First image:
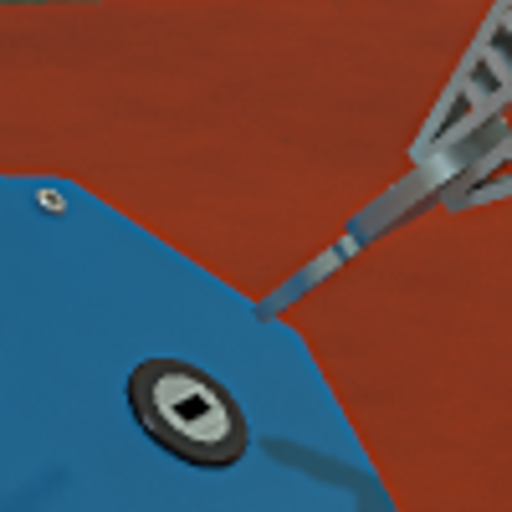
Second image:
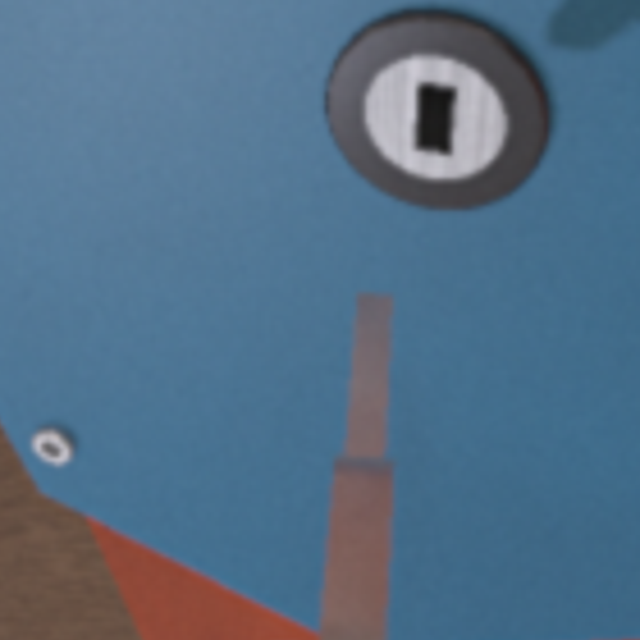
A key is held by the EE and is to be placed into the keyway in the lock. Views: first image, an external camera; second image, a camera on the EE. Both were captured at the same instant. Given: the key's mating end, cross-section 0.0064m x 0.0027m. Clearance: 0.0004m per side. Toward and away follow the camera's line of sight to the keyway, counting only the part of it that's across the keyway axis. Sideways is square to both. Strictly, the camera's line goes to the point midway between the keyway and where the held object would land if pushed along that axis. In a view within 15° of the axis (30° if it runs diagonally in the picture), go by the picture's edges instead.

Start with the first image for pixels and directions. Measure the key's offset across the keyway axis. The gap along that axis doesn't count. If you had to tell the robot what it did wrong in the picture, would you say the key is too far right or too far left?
I'd say it's too far left.
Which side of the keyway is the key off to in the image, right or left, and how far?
Left, 1 mm
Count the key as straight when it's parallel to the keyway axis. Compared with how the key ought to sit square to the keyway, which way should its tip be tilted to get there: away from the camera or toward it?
Toward it
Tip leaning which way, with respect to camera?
Away from the camera.
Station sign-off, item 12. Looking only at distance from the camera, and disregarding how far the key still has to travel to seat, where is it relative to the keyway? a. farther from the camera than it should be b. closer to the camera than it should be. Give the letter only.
b
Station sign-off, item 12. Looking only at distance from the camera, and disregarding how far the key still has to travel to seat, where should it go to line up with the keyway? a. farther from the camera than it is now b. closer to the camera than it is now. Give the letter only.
a
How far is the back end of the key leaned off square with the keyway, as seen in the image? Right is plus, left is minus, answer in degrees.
10°
